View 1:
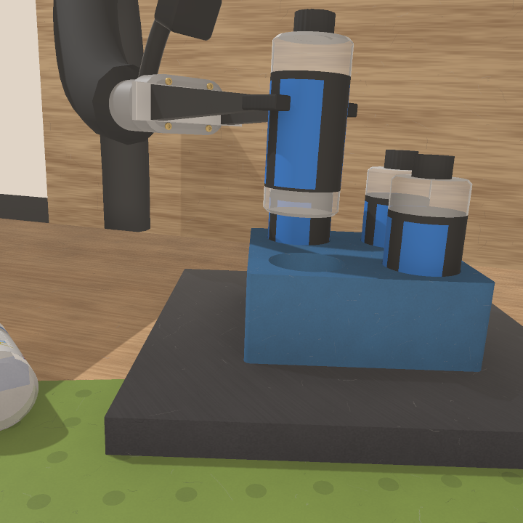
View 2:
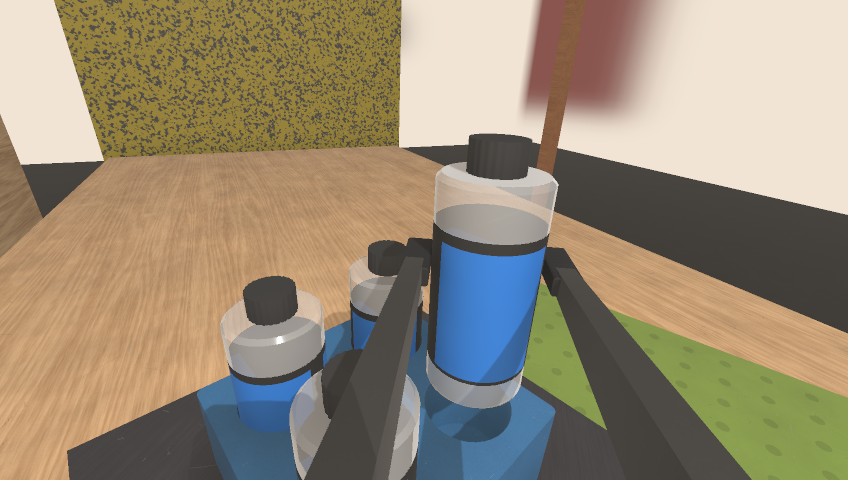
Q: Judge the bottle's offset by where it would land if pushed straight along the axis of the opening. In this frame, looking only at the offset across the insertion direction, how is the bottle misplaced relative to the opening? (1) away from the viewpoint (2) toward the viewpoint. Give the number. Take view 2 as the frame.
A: 2
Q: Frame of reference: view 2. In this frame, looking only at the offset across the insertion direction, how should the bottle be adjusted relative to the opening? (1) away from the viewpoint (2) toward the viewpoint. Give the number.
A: 1
